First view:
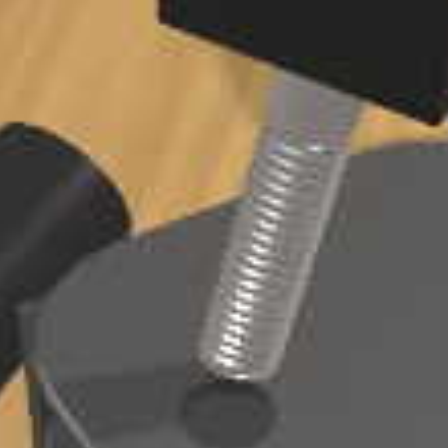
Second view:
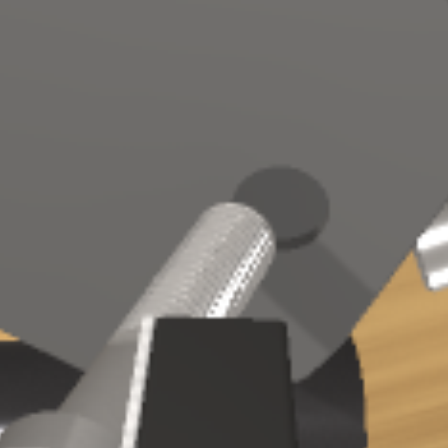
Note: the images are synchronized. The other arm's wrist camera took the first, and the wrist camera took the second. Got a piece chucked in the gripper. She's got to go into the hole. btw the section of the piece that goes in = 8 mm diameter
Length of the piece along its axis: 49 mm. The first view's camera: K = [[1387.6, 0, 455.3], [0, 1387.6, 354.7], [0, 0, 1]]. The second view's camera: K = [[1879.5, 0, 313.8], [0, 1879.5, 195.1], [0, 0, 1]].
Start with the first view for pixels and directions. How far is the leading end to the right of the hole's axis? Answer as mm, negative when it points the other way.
1
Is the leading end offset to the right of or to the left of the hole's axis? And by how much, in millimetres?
1 mm right
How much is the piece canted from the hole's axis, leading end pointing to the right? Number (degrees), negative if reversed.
-11.3
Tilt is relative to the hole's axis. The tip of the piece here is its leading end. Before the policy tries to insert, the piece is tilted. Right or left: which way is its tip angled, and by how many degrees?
Left, 11.3 degrees
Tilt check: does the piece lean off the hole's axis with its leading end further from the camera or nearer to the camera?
nearer
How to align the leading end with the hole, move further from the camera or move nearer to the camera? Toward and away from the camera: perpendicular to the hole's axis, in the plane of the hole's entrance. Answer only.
nearer
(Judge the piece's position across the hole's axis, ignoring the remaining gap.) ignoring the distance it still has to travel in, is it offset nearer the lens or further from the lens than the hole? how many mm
further from the lens, 4 mm
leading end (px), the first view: [237, 356]
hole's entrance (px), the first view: [228, 413]
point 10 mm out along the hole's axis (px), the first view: [232, 341]
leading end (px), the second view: [235, 240]
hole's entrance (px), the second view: [280, 209]
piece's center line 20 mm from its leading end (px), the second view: [167, 339]
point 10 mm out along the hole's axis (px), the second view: [277, 266]
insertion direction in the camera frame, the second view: [0.01, -0.50, 0.86]
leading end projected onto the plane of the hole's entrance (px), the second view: [237, 220]
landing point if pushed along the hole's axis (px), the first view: [236, 381]
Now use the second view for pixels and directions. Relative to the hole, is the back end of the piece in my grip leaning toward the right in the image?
No
